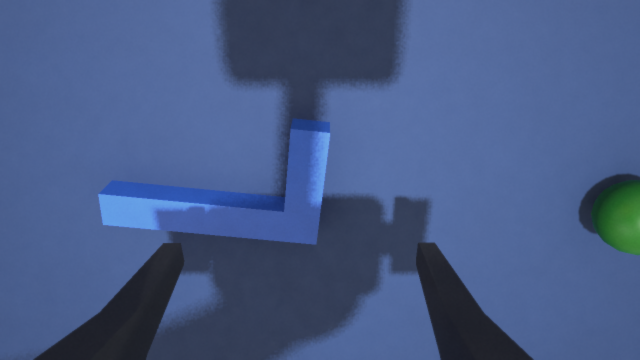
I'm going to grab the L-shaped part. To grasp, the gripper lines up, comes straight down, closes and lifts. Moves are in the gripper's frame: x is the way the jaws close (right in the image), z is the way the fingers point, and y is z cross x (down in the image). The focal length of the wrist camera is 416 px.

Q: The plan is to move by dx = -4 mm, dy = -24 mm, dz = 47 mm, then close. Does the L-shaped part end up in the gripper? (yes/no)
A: yes
